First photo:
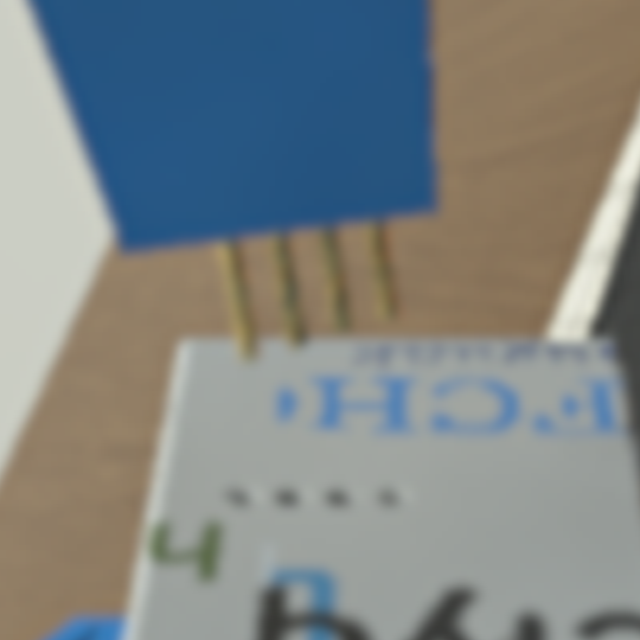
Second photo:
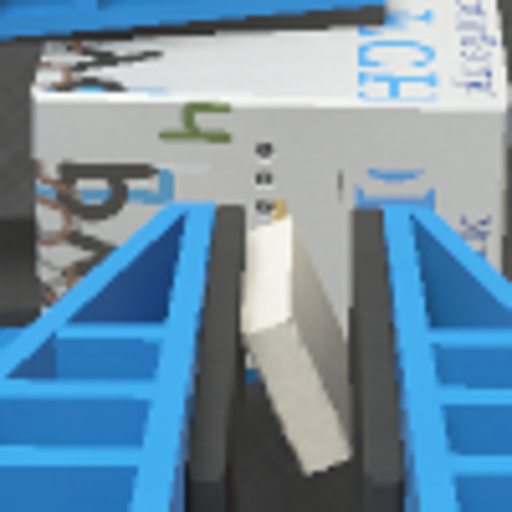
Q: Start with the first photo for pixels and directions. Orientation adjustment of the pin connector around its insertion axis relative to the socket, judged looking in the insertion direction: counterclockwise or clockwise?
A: clockwise
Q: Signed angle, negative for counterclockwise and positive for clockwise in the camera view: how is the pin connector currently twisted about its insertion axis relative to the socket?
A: -23°
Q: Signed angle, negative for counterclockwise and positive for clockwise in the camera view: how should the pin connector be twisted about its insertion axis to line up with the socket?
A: 23°
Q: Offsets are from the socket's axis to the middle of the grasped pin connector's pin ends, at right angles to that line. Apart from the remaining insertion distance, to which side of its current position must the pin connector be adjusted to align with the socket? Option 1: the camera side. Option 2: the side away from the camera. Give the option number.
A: 1
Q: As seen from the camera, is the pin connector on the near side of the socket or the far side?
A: far
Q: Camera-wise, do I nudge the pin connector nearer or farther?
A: nearer
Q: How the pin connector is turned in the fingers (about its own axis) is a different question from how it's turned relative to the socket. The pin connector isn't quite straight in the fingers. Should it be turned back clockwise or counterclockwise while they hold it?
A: It should be turned back clockwise, 23 degrees.
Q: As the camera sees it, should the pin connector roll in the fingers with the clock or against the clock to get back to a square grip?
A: with the clock
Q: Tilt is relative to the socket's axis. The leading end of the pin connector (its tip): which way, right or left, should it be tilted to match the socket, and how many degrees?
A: Left, 8°
